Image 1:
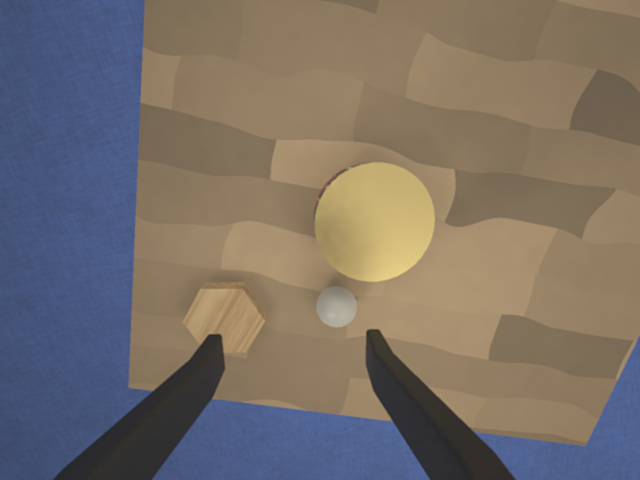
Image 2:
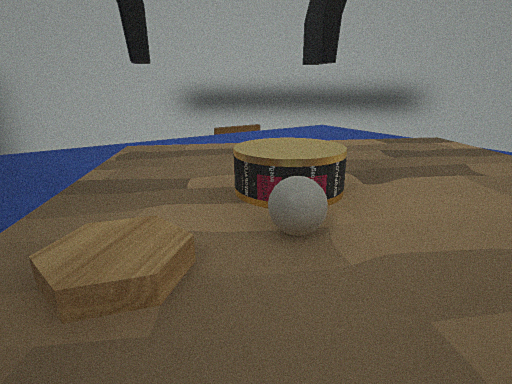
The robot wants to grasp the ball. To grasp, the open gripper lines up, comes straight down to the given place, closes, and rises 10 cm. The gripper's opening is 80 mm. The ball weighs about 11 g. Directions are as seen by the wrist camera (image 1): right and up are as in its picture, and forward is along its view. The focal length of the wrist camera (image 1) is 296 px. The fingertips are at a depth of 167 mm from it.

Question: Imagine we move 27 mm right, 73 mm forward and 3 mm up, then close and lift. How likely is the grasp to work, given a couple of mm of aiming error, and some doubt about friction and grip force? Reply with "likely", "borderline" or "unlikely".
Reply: likely

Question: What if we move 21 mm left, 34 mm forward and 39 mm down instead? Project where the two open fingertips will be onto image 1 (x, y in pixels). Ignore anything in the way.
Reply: [208, 391] and [326, 387]

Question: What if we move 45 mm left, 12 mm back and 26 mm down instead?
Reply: [129, 411] and [283, 405]

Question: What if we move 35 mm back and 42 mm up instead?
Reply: [198, 288] and [377, 283]

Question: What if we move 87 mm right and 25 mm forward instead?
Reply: [370, 337] and [492, 333]
